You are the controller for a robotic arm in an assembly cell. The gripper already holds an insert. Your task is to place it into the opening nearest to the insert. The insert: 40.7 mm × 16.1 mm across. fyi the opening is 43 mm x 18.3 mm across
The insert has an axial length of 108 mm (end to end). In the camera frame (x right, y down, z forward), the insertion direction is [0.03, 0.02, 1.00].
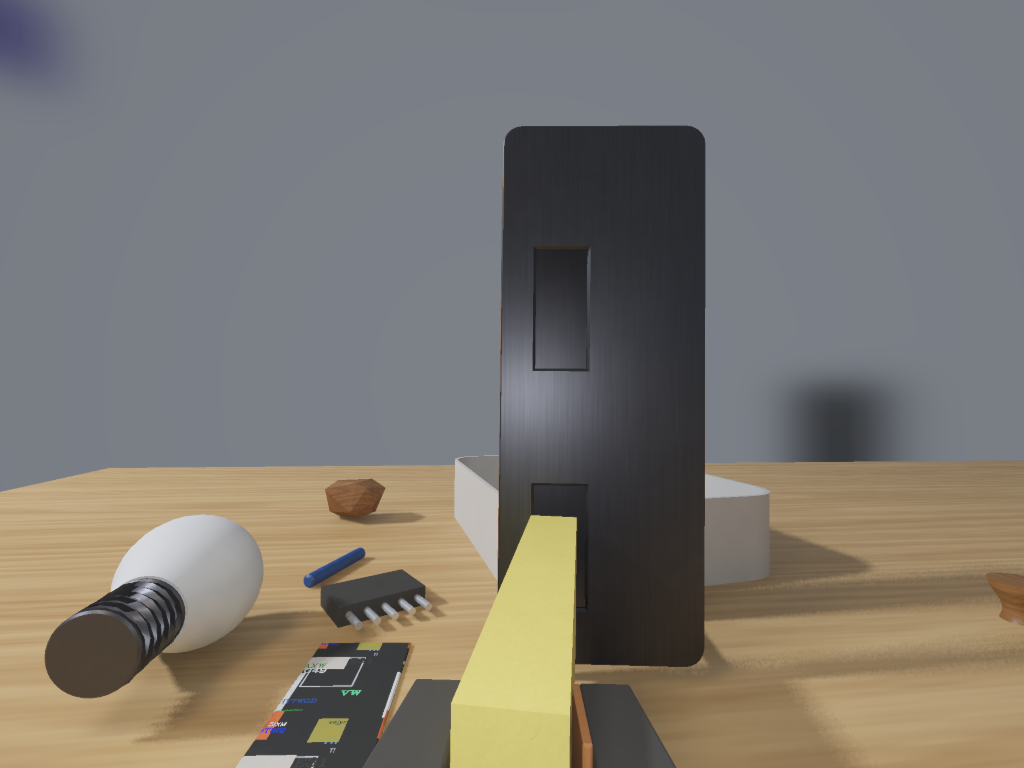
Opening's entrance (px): (559, 547)
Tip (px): (553, 574)
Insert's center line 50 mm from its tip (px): (542, 646)
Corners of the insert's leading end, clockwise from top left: (531, 515), (576, 517), (575, 635), (529, 631)
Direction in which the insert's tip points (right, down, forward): [0.14, 0.03, 0.99]
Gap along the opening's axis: 1.1 mm
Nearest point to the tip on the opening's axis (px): (559, 548)
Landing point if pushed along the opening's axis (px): (552, 573)
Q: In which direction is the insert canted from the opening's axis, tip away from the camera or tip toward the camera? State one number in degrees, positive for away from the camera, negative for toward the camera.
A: 1
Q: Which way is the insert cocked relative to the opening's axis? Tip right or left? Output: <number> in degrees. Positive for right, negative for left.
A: 6
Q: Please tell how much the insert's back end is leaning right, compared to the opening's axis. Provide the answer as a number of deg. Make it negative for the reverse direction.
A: -6
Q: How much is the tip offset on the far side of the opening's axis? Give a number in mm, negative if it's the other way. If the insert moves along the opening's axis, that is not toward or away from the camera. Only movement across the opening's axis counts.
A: 8.7
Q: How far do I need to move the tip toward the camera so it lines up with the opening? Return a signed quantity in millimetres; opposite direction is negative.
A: 8.7
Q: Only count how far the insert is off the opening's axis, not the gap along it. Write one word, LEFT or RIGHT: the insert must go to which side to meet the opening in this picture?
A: RIGHT
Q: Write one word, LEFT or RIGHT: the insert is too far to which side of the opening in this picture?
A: LEFT
